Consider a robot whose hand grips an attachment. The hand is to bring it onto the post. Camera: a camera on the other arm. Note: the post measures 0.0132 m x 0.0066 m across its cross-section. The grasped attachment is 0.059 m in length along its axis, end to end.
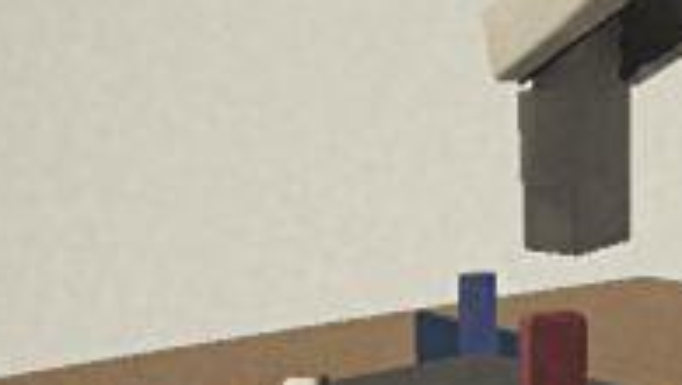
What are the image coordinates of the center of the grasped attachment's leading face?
(578, 245)
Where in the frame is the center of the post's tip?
(553, 310)
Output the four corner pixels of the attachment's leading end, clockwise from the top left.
(521, 250), (578, 234), (632, 240), (577, 257)
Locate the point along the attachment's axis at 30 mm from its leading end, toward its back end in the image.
(576, 98)
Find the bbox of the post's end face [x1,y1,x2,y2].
[529, 307, 577, 314]
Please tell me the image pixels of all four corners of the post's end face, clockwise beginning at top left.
(529, 310), (572, 307), (577, 310), (534, 314)
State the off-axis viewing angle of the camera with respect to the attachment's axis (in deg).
79°
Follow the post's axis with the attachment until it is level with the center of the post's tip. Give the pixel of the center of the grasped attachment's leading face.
(576, 316)
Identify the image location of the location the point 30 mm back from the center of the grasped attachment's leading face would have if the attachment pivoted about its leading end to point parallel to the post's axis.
(581, 98)
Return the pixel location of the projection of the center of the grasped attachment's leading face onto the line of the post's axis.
(554, 240)
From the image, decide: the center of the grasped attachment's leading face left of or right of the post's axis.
Right
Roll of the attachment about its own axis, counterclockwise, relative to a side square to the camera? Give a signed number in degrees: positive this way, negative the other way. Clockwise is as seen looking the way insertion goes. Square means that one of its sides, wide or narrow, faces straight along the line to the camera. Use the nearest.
-35
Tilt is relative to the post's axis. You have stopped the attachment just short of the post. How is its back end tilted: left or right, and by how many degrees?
Left, 2°
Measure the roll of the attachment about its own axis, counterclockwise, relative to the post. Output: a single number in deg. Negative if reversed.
33
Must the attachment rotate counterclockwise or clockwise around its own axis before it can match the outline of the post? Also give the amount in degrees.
Clockwise, 33°
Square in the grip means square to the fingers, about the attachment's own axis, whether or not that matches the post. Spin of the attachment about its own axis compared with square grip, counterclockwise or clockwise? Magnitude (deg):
Counterclockwise, 21°
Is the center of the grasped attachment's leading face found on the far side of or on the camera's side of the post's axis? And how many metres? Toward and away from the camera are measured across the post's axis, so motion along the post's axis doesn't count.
Hard to tell from this view: probably between 0.0130 m to the camera's side and 0.0000 m. I'd look again from closer, or from another side.
